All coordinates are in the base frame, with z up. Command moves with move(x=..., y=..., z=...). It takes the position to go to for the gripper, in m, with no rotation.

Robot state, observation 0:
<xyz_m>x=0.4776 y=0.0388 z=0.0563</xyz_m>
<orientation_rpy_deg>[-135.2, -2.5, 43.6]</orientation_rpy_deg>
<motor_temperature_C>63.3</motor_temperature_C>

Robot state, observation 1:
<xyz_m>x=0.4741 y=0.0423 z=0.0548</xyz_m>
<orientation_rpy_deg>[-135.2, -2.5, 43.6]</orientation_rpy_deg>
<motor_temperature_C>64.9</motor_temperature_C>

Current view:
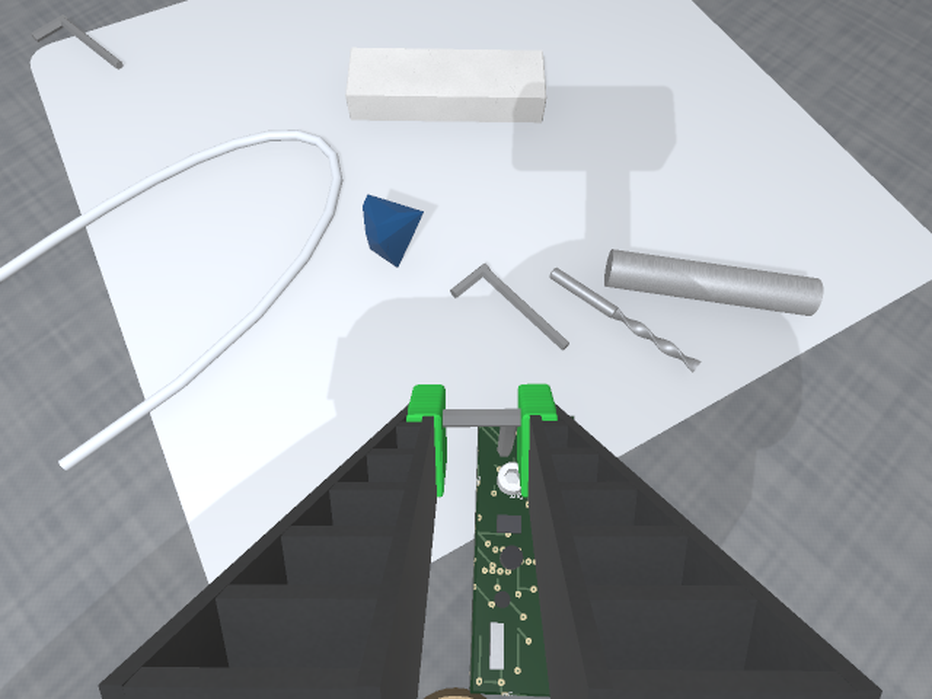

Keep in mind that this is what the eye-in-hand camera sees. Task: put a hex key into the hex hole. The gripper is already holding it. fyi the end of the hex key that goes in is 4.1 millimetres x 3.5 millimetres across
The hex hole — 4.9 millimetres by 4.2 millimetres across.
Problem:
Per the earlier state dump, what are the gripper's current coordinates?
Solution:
x=0.4741 y=0.0423 z=0.0548

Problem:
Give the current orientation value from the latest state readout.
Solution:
[-135.2, -2.5, 43.6]

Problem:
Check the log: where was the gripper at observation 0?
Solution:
x=0.4776 y=0.0388 z=0.0563
